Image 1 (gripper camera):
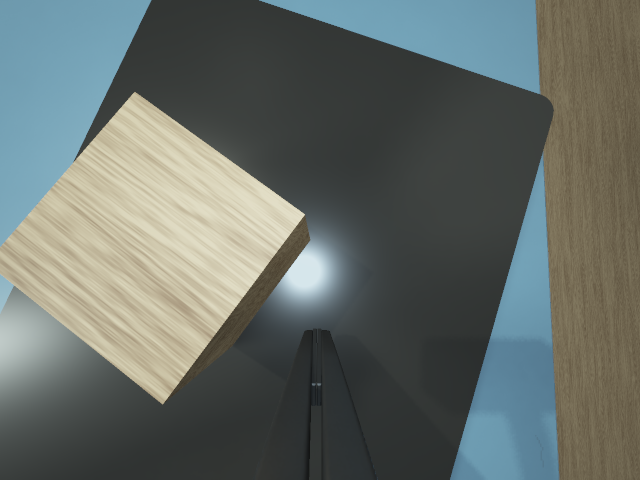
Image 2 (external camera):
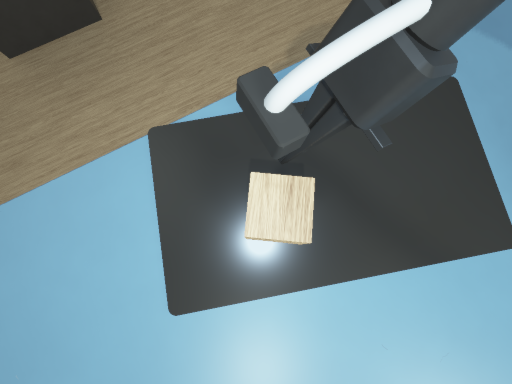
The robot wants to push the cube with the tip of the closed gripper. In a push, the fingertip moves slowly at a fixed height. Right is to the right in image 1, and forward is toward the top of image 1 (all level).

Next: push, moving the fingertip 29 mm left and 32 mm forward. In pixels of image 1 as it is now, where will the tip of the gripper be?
(245, 258)

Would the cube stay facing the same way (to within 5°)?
No
